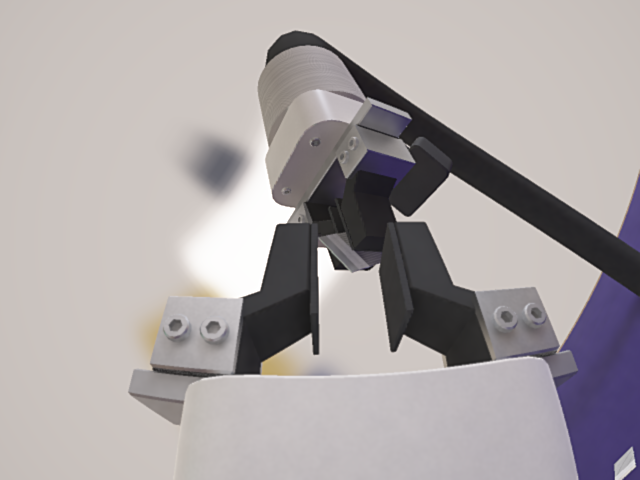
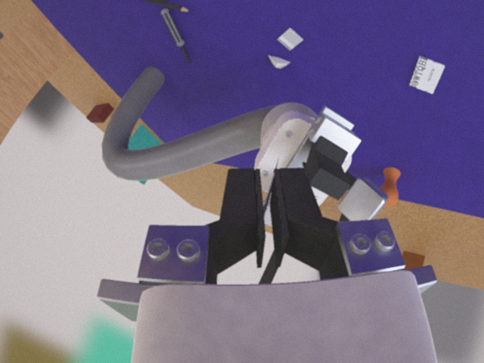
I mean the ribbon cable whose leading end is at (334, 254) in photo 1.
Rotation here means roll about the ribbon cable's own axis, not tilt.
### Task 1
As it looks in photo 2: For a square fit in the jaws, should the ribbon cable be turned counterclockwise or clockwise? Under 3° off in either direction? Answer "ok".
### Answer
Counterclockwise
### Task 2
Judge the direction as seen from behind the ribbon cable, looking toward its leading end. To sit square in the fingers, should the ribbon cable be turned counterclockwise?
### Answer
Yes
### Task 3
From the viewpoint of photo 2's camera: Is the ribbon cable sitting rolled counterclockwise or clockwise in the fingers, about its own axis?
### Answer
Clockwise
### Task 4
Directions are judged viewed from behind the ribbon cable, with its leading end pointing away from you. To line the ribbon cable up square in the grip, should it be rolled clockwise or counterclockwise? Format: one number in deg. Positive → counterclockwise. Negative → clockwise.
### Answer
+18
